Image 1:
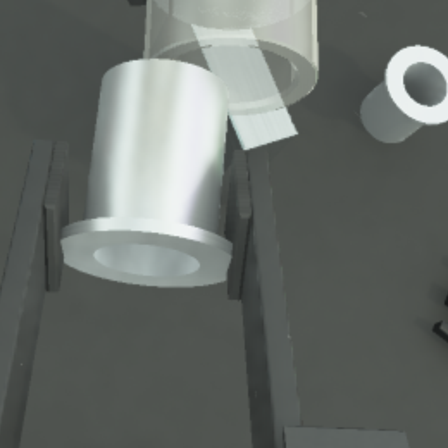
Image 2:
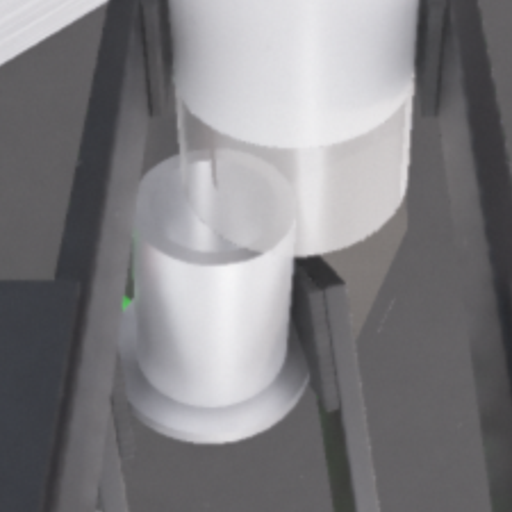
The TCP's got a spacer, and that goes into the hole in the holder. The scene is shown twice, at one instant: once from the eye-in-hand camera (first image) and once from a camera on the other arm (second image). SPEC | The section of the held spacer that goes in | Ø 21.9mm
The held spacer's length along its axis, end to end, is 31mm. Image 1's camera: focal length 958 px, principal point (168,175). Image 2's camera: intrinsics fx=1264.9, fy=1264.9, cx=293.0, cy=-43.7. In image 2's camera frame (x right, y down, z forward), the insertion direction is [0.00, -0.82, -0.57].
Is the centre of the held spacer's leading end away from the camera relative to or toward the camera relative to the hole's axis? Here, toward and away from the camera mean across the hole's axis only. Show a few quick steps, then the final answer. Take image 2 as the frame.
Image 2: leading end at (214,204), hole at (294,172)
Image 1: leading end at (165,90), hole at (230,79)
Let g be the gap along the axis, d the offset away from image 2's camera, and s the offset to the right in image 2
s ≈ -10.8 mm
In image 2 it looks 4.2 mm out along the axis: 0.71 g - 0.7 d - 0.03 s = 4.2
In image 1 it looks 1.9 mm out along the axis: 0.89 g + 0.45 d - 0.06 s = 1.9
Solving: g = 2.8 mm, d = -2.7 mm
Answer: toward
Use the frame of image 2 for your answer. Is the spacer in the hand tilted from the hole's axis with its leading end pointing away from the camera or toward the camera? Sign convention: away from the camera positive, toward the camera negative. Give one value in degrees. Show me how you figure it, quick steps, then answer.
Leading end at (214,204)
30 mm back along its center line: (211,352)
If it were straight, that would be at (222,349)
The difference has a component of 3.2 px toward the camera
At about 5.63 px/mm, that's 3.2 / 5.63 = 0.6 mm
Its back end leans asin(0.6 / 30) = 1° that way, so its leading end points away from the camera
Answer: 1
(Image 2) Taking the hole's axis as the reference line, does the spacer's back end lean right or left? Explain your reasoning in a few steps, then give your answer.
Leading end at (214,204)
30 mm back along its center line: (211,352)
If it were straight, that would be at (222,349)
The difference has a component of 11.5 px left
At about 6.84 px/mm, that's 11.5 / 6.84 = 1.7 mm
Its back end leans asin(1.7 / 30) = 3° that way, so its leading end points right
Answer: left
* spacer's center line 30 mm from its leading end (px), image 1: (147,258)
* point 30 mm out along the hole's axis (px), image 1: (227,246)
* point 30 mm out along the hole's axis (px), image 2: (295,319)
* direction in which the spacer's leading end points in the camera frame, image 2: [0.05, -0.83, -0.55]
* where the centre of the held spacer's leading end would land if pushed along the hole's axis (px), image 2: (213,189)
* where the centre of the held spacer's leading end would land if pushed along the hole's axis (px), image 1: (165,75)
